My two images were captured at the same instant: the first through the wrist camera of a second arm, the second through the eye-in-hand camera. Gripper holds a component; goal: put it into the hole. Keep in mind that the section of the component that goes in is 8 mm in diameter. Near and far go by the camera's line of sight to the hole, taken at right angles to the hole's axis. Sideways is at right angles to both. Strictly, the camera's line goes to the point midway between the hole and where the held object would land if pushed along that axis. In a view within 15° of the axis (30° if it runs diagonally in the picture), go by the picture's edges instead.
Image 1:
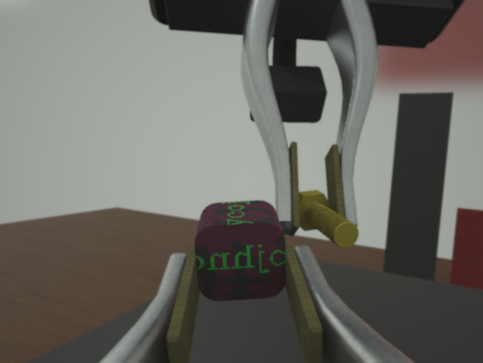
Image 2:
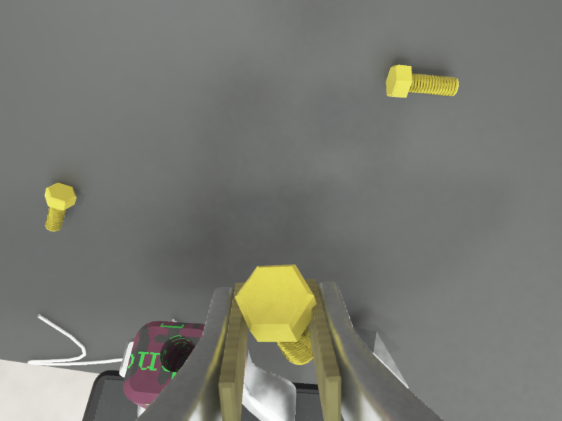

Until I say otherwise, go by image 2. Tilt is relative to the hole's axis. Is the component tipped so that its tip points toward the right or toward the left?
Its tip points toward the right.
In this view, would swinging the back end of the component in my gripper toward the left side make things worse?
Yes
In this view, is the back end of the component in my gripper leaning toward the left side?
Yes
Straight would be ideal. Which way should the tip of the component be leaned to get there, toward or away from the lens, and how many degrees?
Away from the lens, 7.3°
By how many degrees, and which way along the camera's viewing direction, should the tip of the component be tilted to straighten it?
7.3° away from the camera
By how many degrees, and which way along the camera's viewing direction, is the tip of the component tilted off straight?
7.3° toward the camera
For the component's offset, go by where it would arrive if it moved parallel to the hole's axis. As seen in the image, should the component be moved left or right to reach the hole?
Left
